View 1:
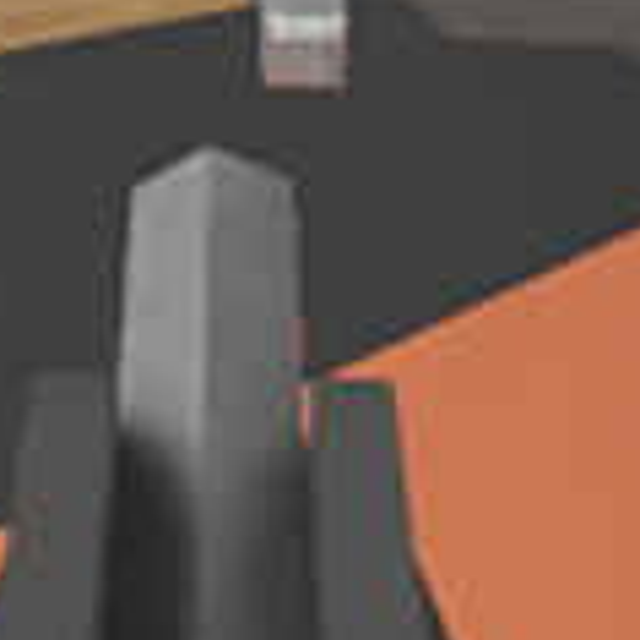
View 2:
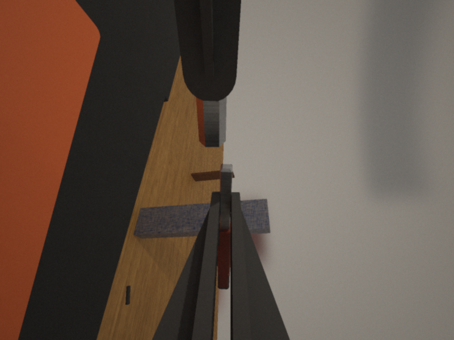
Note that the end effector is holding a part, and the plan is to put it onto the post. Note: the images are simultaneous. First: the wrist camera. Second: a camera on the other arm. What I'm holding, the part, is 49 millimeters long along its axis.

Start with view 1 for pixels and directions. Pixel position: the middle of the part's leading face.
(216, 219)
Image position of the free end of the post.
(306, 60)
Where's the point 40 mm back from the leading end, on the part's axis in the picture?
(210, 628)
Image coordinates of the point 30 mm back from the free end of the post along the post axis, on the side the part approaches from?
(319, 304)
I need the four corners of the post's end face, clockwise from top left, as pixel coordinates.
(273, 30), (341, 31), (338, 89), (271, 88)
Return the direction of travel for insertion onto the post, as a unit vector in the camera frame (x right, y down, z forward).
[-0.01, -0.56, 0.83]
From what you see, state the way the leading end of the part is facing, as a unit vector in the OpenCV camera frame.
[-0.01, -0.56, 0.83]
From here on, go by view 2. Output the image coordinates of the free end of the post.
(226, 166)
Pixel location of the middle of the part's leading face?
(212, 141)
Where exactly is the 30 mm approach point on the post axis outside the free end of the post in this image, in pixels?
(228, 109)
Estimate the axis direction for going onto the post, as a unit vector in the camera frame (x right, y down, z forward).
[-0.02, 0.79, 0.62]
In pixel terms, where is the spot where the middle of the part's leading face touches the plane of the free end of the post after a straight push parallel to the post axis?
(212, 158)
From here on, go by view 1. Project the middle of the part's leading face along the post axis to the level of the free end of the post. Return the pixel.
(217, 142)
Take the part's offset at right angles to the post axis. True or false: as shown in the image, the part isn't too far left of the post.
False
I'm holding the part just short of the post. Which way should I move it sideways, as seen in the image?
Right.
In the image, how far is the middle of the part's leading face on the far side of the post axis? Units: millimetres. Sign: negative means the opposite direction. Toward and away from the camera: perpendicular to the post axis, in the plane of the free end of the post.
7
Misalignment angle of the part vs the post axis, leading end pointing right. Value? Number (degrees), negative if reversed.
0
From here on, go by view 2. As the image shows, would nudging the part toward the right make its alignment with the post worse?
No
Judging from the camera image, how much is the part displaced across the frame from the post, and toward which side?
7 mm toward the left
